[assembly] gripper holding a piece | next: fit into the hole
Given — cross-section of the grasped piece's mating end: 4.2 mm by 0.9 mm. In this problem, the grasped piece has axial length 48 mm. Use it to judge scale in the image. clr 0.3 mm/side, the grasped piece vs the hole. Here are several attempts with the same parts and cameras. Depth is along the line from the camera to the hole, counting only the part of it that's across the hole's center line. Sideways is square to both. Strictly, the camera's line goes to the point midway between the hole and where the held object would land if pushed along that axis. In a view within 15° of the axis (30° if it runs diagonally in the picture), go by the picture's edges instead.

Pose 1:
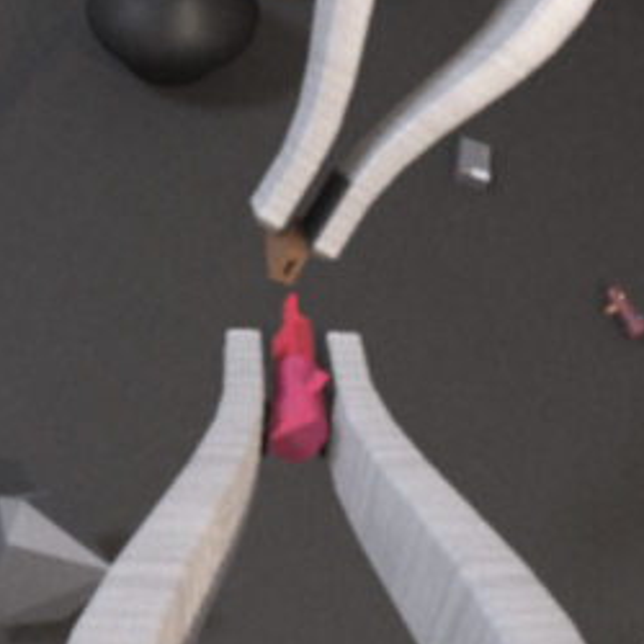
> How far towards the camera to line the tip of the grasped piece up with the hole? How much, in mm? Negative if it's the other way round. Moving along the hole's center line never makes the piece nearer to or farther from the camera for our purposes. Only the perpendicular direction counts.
1.6

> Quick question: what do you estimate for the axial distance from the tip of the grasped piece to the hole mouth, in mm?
12.0 mm

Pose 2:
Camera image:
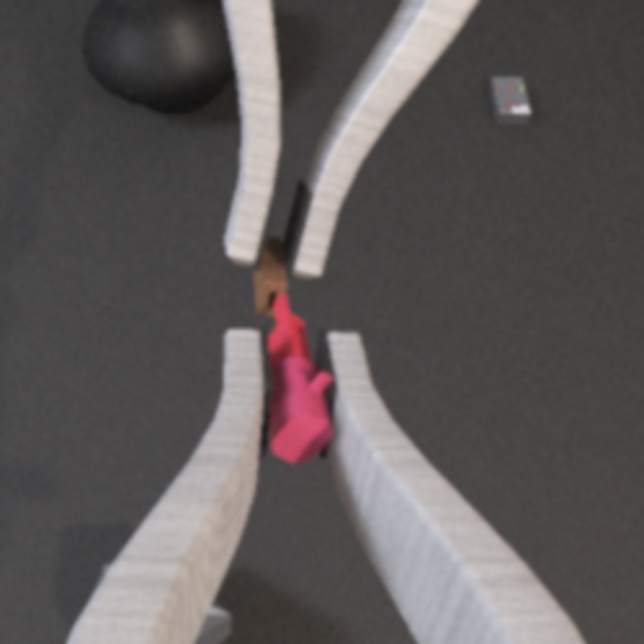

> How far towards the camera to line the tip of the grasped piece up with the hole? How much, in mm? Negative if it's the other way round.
-0.1

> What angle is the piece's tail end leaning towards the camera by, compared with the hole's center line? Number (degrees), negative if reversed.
-1

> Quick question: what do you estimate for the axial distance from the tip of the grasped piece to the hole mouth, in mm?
0.2 mm

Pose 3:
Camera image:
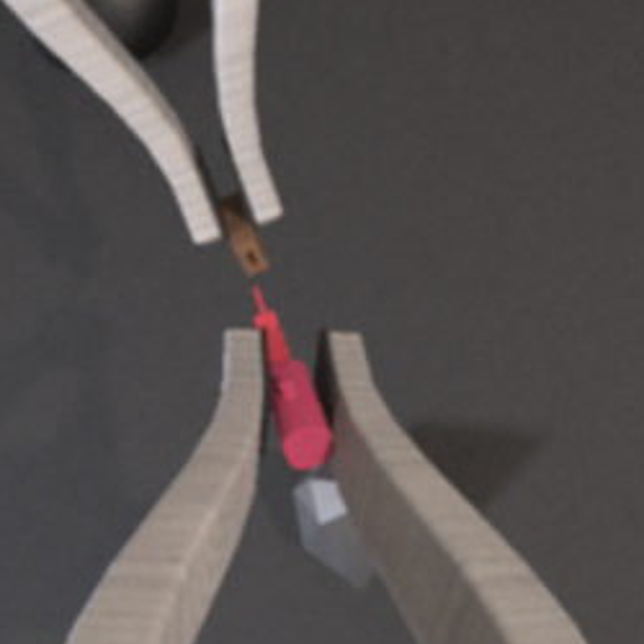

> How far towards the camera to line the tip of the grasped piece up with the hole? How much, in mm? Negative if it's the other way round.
-1.4

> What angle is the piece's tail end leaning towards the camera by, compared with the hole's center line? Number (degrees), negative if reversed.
2

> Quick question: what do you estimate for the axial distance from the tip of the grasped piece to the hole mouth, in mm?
14.5 mm

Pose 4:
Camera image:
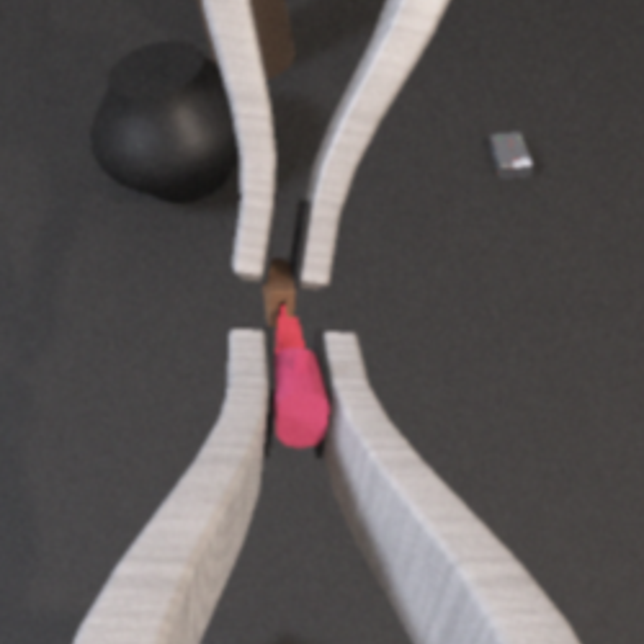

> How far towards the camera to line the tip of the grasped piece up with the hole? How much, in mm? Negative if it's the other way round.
0.0

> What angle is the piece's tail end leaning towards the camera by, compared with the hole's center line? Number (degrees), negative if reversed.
0

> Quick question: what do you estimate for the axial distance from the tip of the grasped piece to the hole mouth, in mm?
1.2 mm

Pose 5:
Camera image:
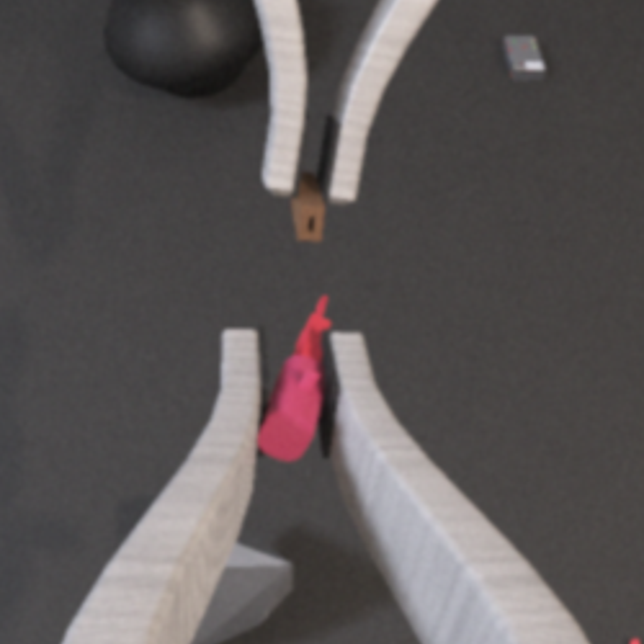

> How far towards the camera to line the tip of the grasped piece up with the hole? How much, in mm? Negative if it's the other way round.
10.3

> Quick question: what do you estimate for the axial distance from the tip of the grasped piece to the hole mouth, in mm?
18.8 mm

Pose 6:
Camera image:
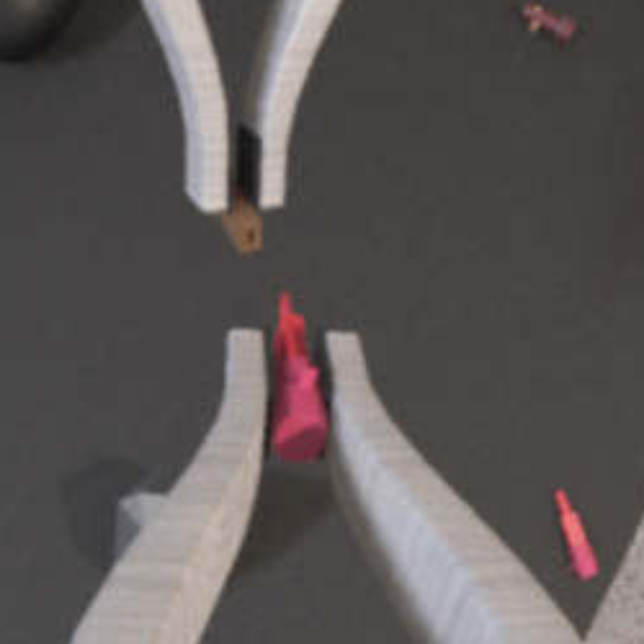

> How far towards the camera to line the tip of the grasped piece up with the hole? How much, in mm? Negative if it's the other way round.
-3.0

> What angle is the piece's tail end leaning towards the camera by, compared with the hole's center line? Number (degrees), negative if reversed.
15

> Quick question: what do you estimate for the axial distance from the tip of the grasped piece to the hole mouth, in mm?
29.5 mm

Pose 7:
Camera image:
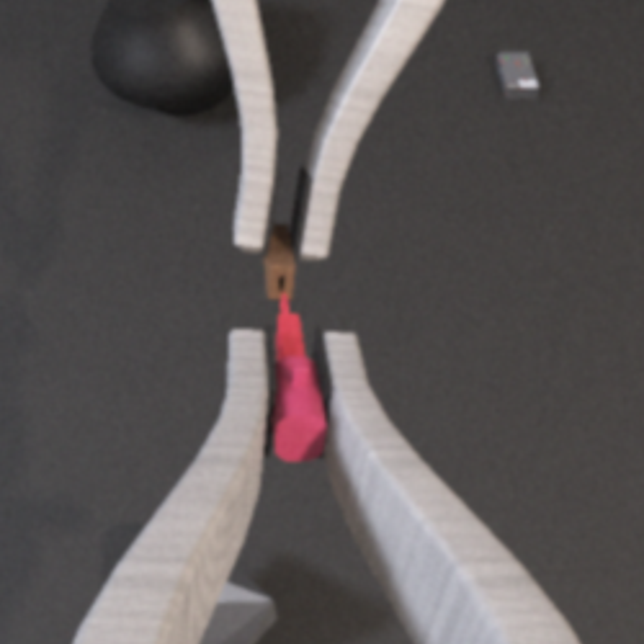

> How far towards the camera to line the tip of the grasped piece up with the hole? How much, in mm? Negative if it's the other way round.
0.0

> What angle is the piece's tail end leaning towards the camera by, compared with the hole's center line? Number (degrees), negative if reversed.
0

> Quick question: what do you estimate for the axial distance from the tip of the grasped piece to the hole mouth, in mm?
7.4 mm
